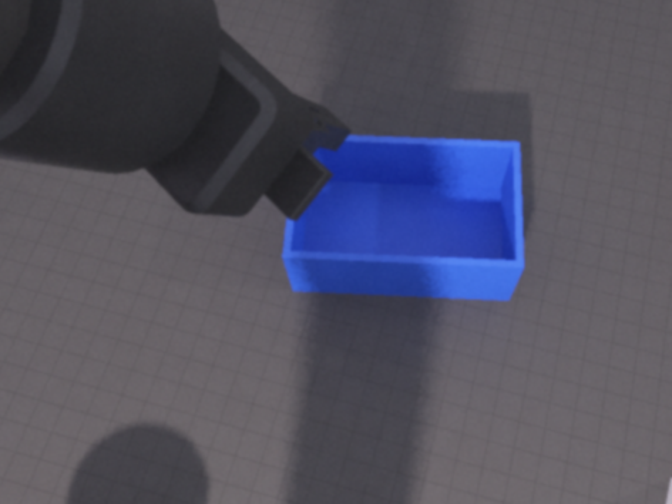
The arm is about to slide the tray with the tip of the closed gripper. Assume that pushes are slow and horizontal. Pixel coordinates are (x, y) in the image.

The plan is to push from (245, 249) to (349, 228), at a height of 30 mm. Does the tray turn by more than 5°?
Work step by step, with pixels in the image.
In the image, it goes mostly right.
The center of mass is at (403, 222). Projected to the push's height, it's at (404, 216).
The push's line passes through the center of mass.
Pushing right, through the center of mass, slides it with almost no turn.
Answer: No.
